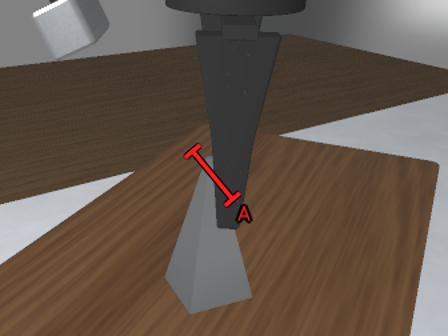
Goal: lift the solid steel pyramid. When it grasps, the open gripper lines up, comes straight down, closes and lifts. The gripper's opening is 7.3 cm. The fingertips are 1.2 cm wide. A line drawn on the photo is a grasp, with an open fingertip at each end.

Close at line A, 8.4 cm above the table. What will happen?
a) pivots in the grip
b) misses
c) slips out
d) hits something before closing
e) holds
e
